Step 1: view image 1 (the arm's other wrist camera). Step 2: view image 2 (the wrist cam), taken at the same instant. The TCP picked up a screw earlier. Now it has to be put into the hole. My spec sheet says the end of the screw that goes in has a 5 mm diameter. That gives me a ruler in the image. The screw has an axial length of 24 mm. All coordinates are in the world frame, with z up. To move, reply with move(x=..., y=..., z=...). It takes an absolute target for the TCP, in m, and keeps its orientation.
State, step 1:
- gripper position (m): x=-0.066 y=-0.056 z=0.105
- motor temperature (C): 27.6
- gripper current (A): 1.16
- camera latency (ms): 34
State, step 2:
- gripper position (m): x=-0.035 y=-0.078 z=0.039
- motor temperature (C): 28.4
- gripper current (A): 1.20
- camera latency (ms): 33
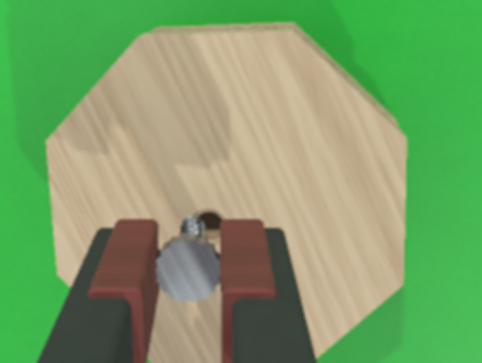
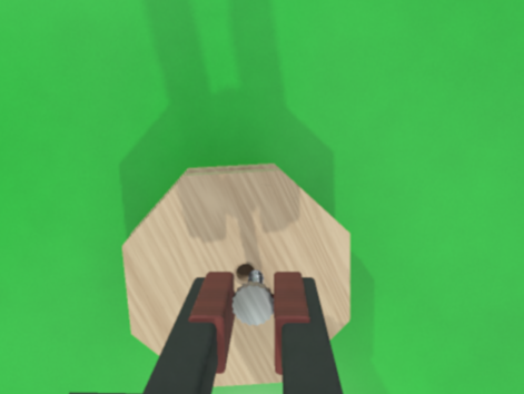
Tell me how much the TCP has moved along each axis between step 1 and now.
x=0.031 y=-0.022 z=-0.066
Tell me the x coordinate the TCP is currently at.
-0.035
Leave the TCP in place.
move(x=-0.035, y=-0.078, z=0.039)
